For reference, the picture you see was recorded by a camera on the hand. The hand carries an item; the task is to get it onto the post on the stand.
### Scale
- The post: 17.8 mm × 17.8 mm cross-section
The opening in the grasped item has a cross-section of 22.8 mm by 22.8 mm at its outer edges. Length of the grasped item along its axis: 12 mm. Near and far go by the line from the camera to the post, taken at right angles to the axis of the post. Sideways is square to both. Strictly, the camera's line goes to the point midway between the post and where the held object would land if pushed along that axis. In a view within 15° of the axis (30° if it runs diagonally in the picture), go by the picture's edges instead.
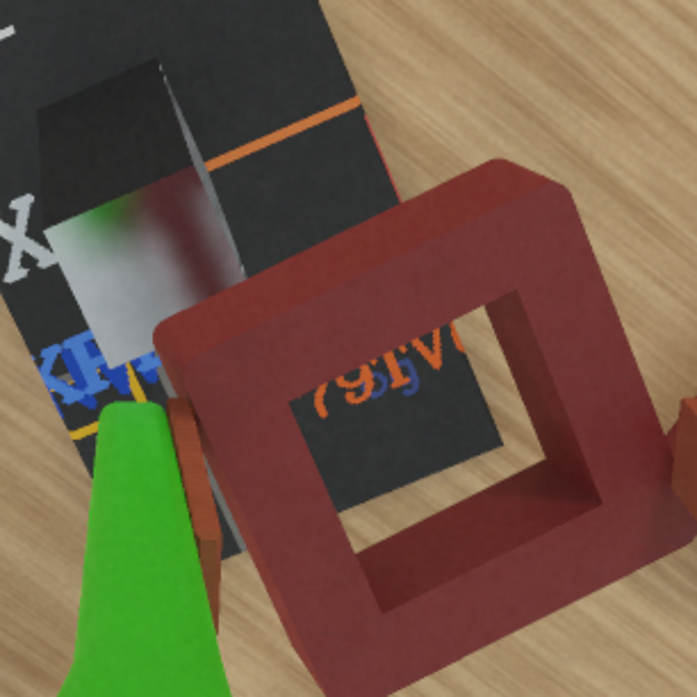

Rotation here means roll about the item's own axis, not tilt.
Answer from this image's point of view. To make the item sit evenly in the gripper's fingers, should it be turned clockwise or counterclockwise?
Clockwise
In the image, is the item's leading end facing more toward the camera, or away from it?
Away
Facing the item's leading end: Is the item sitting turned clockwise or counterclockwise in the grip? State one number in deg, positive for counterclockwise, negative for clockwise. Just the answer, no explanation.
-25
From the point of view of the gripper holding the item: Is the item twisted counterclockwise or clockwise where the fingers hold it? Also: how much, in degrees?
25 degrees counterclockwise
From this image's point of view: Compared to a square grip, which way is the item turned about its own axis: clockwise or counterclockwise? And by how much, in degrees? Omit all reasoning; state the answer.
25 degrees counterclockwise
